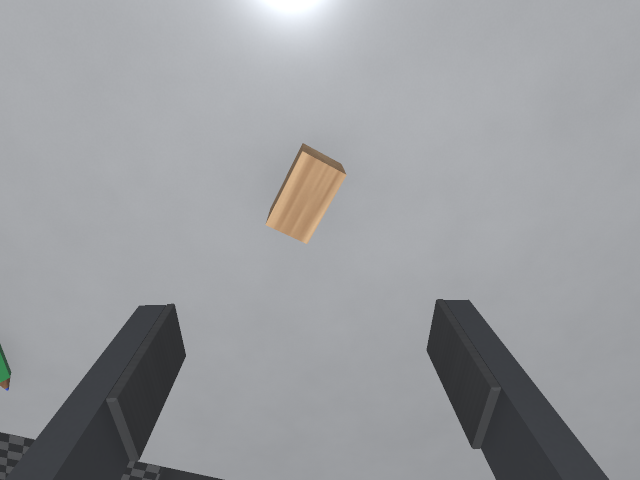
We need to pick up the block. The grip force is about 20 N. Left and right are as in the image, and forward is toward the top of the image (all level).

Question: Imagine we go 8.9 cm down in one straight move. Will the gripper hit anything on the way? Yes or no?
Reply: Yes
